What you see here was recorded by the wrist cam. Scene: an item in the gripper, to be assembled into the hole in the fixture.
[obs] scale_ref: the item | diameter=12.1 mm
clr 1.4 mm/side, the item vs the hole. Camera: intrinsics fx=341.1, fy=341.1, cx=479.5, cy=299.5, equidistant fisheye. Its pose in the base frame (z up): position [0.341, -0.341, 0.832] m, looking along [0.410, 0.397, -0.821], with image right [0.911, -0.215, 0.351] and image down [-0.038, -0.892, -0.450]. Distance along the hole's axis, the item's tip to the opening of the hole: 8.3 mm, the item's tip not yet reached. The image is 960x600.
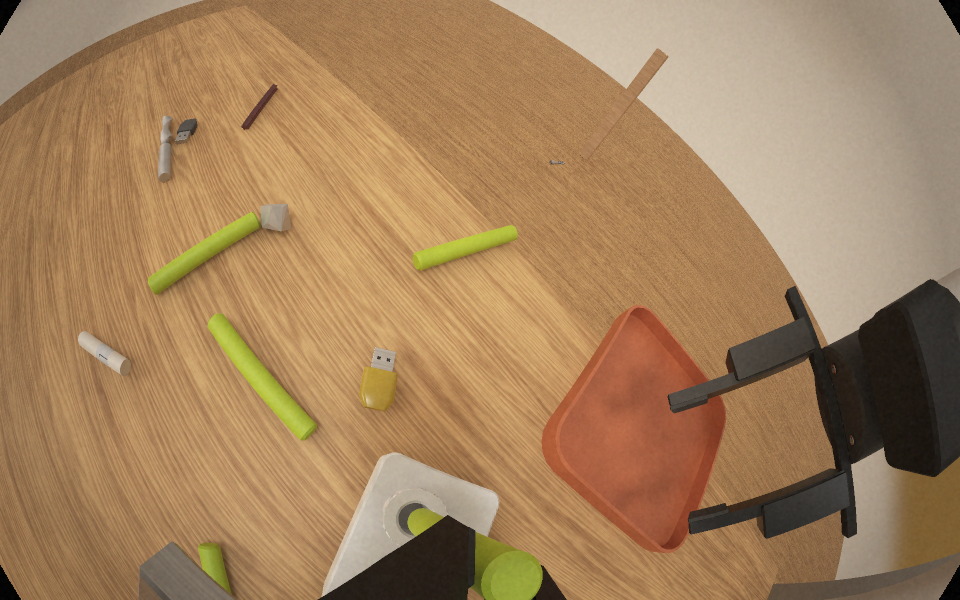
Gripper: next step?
It's lined up and straight, so slide it straight in.
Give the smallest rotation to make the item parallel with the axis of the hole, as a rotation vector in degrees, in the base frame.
[0, 0, 0]
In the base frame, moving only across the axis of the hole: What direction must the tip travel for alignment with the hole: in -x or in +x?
-x
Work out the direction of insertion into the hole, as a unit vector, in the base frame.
[0.00, 0.00, -1.00]
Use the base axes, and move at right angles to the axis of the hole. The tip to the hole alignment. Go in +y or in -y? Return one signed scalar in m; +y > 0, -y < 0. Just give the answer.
-0.0002
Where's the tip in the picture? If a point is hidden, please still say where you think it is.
[422, 522]
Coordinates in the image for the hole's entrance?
[416, 519]
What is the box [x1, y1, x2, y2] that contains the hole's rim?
[398, 503, 433, 536]
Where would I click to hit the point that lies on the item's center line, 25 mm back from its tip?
[437, 532]
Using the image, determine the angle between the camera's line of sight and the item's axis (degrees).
14 deg
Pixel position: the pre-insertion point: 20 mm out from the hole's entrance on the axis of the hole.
[426, 527]
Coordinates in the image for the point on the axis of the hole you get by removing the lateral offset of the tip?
[420, 523]
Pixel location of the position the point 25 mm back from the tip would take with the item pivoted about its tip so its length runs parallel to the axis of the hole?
[437, 533]
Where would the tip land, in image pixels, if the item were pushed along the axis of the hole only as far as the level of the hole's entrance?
[418, 519]
